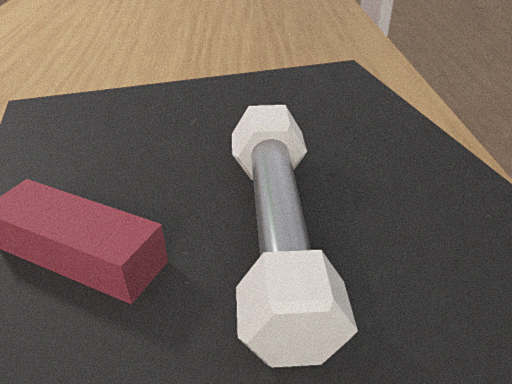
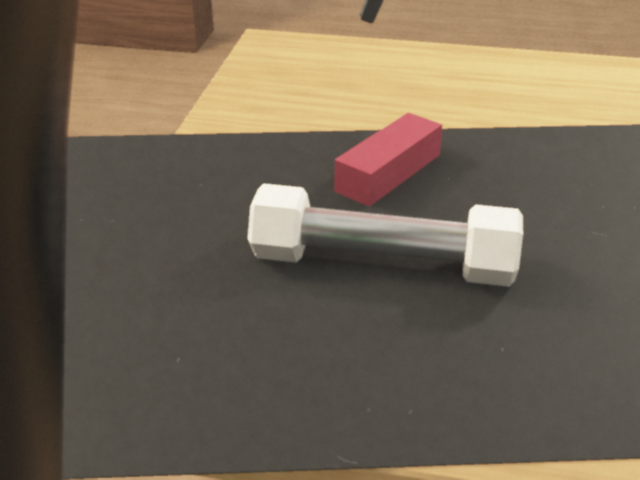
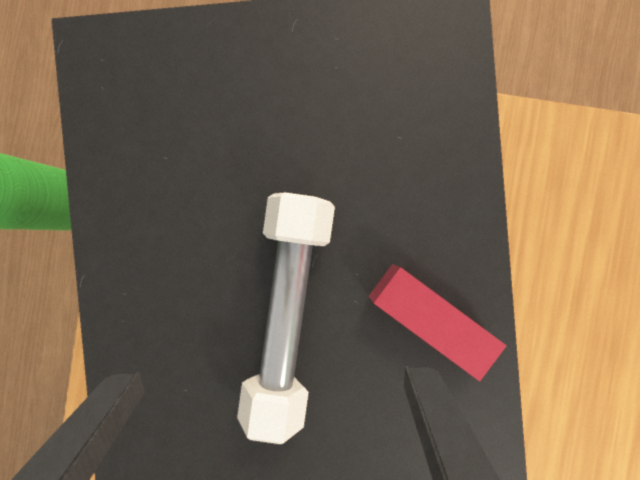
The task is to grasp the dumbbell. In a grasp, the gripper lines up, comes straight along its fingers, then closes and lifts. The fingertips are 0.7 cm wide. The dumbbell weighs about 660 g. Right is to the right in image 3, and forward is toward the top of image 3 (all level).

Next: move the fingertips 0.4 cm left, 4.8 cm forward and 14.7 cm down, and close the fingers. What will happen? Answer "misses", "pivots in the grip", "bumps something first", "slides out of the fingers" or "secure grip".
pivots in the grip

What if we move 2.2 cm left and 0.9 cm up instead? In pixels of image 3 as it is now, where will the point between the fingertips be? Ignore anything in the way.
(174, 394)

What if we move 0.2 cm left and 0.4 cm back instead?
(264, 392)

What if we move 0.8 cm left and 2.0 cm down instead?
(257, 352)

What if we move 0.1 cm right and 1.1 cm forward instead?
(276, 336)
